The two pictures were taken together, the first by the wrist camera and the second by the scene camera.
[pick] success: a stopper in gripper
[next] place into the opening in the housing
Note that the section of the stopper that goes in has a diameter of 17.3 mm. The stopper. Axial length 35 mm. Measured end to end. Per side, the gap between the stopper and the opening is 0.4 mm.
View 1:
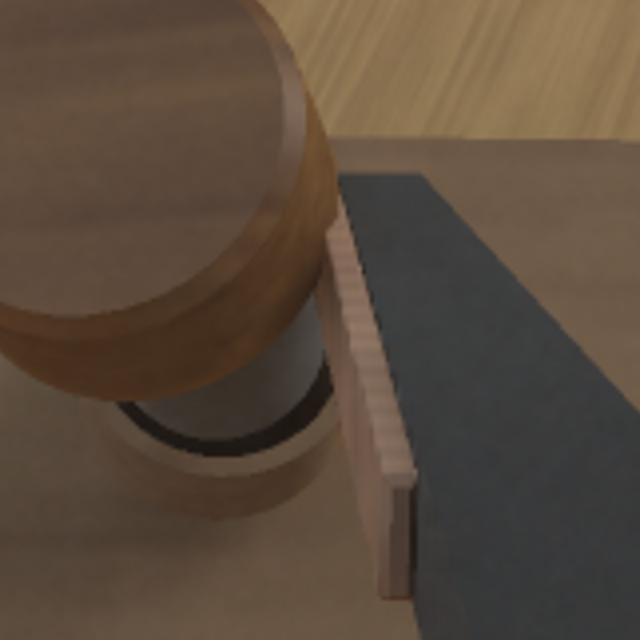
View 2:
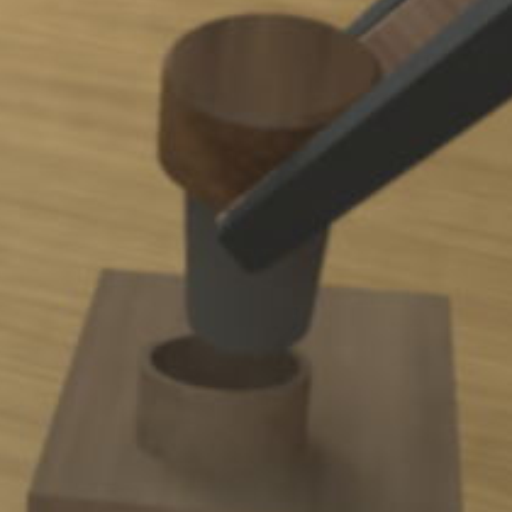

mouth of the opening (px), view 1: (219, 334)
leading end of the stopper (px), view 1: (220, 334)
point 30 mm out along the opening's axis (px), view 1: (241, 154)
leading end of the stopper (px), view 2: (248, 317)
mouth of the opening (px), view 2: (225, 361)
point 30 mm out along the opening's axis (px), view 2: (243, 121)
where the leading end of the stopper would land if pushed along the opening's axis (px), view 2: (244, 363)
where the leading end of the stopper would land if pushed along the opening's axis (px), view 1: (216, 365)
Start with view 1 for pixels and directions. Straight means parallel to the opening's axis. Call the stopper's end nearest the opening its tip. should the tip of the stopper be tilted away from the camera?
no
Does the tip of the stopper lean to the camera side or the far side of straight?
It leans to the far side, by 3°.
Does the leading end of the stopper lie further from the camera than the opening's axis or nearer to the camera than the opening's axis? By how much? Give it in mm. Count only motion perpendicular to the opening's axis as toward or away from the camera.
2.3 mm nearer
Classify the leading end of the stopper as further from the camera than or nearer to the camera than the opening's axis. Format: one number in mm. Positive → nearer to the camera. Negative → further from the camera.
2.3
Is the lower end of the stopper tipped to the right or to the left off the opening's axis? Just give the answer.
right
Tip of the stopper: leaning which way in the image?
Right
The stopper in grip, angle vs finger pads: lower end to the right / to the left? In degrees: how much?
14° right
